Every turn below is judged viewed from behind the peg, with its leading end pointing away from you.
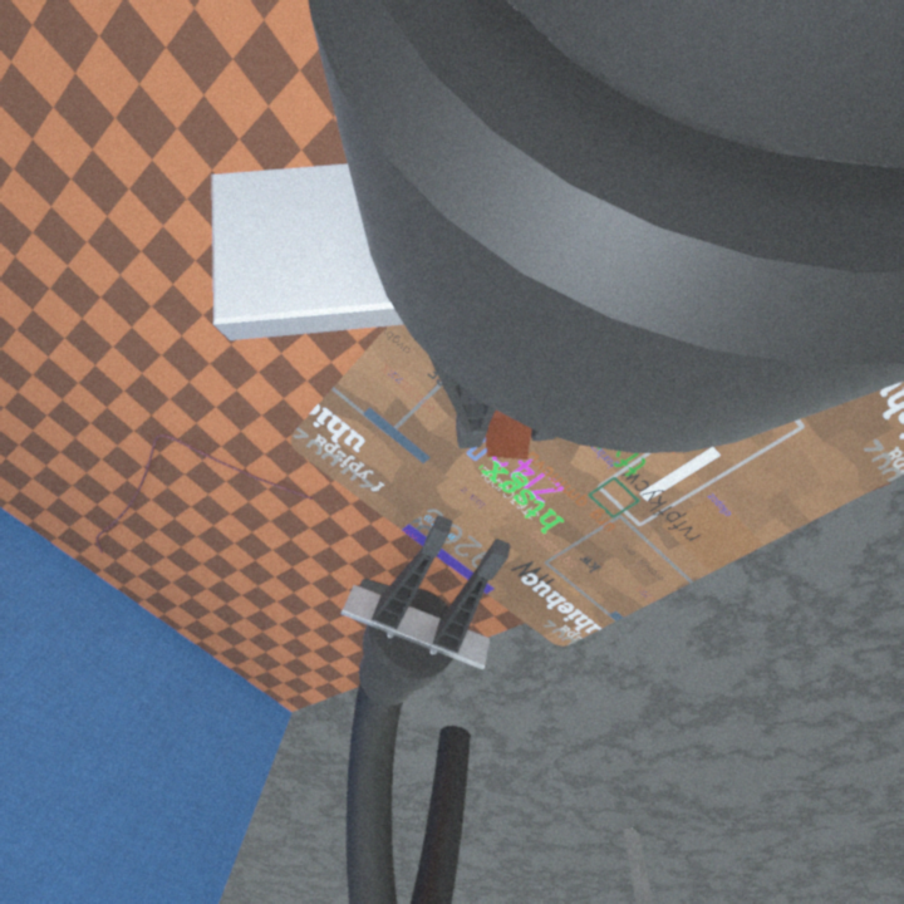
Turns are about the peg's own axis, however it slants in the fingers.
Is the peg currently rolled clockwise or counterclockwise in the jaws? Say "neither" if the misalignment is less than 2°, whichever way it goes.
clockwise
